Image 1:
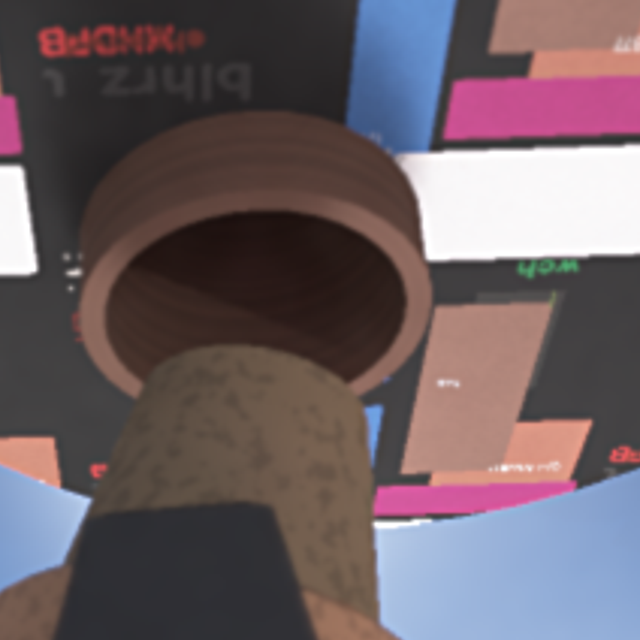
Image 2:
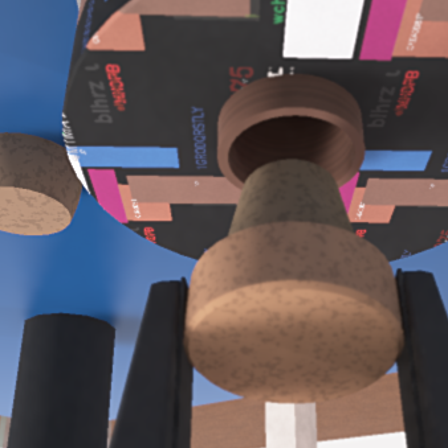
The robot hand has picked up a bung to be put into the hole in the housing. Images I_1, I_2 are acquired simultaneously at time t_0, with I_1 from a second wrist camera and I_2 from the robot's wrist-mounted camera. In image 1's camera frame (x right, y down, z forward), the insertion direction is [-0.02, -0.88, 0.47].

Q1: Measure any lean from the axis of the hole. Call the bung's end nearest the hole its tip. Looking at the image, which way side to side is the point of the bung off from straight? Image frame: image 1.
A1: Right
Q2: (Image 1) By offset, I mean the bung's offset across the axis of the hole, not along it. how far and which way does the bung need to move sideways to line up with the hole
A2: 0.7 mm right
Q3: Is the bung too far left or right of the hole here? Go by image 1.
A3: left
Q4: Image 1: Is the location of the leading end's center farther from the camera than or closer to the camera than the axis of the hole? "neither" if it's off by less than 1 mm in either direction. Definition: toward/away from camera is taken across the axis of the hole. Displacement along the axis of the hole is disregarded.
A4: neither
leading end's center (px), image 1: (253, 417)
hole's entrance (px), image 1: (254, 319)
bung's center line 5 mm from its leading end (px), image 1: (245, 462)
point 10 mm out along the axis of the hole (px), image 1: (260, 402)
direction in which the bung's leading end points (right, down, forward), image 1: [0.18, -0.89, 0.42]
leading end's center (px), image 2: (290, 197)
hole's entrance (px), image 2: (291, 158)
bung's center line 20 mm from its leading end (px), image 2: (291, 264)
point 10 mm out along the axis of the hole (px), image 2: (292, 194)
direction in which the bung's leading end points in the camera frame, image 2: [0.01, -0.77, 0.63]
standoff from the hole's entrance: 11.3 mm
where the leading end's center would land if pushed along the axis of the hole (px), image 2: (288, 156)
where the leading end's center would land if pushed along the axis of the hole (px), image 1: (247, 323)
